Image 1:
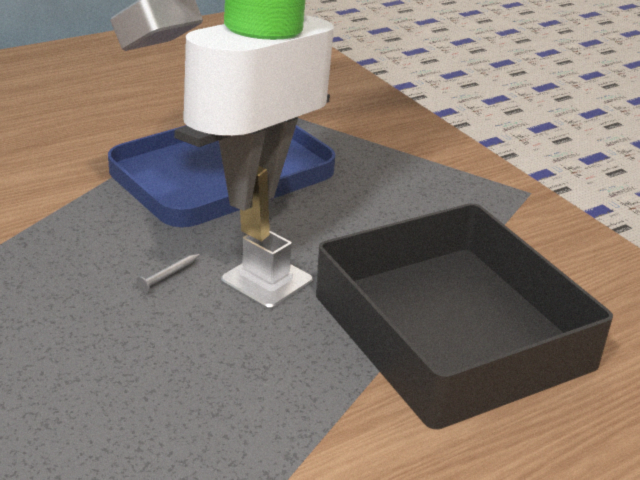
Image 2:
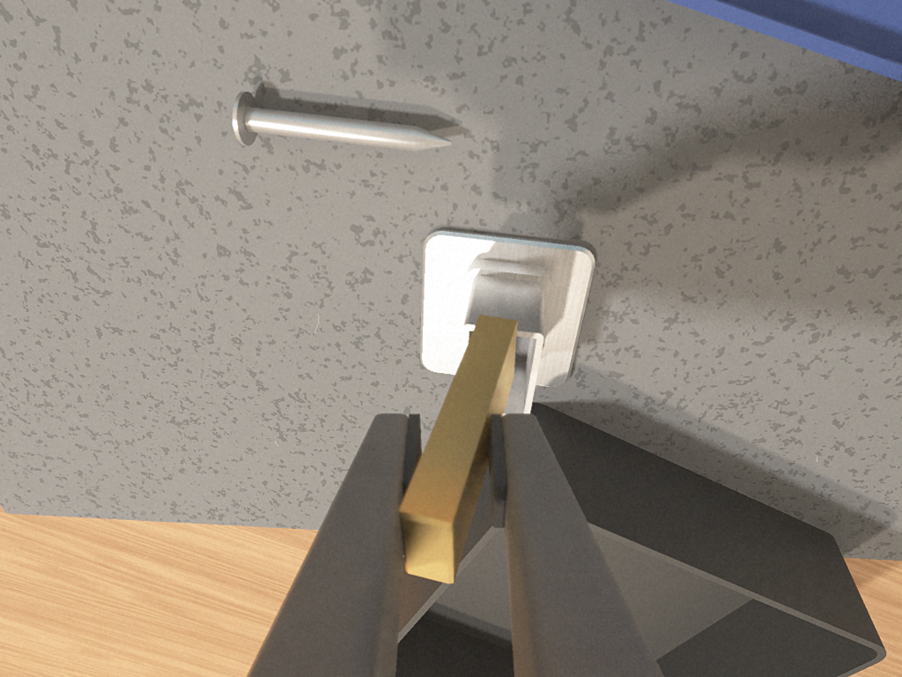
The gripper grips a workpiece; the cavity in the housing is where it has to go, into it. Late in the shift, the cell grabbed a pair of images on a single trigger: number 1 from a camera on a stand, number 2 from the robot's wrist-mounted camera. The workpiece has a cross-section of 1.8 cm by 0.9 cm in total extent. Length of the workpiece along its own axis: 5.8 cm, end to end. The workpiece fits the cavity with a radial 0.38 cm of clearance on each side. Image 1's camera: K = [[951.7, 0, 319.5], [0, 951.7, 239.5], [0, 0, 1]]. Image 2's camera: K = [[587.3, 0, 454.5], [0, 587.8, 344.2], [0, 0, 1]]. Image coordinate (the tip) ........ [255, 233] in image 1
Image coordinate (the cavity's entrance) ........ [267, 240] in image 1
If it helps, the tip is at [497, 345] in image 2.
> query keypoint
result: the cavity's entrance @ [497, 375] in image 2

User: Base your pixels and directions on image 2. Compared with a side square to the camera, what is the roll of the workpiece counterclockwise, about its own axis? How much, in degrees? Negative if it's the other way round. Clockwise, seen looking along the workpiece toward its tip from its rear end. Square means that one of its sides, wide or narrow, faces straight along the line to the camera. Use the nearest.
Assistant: 13
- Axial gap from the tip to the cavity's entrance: 1.1 mm
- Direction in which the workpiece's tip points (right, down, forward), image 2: [0.26, -0.60, 0.75]
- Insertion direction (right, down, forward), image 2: [0.13, -0.58, 0.80]

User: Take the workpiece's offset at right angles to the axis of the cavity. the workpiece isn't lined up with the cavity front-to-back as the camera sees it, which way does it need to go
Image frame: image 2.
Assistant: back, away from the camera
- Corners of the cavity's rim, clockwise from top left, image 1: [245, 237], [261, 228], [288, 242], [272, 252]
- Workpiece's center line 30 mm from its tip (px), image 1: [253, 200]
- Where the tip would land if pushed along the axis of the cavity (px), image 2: [498, 343]
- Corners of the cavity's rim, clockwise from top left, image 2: [468, 330], [537, 338], [523, 416], [461, 408]
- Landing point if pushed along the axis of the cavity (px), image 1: [255, 234]

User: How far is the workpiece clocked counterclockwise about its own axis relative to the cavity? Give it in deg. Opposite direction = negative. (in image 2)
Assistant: 4

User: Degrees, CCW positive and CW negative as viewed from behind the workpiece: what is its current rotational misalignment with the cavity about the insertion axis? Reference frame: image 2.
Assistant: 4°

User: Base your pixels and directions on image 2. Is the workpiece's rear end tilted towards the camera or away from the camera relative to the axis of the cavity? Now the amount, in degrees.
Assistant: Away, 3 degrees
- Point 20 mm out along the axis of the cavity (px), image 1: [267, 215]
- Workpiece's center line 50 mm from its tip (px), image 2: [439, 514]

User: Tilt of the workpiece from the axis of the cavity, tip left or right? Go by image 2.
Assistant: Right
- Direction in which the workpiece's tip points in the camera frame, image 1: [-0.01, 0.75, 0.67]
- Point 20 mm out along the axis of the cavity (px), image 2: [491, 430]

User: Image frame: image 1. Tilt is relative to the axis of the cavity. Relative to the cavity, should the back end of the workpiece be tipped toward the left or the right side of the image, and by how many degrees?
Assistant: Toward the right side, 3 degrees

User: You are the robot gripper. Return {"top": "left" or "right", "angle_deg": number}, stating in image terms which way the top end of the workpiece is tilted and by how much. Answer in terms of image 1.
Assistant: {"top": "left", "angle_deg": 3}
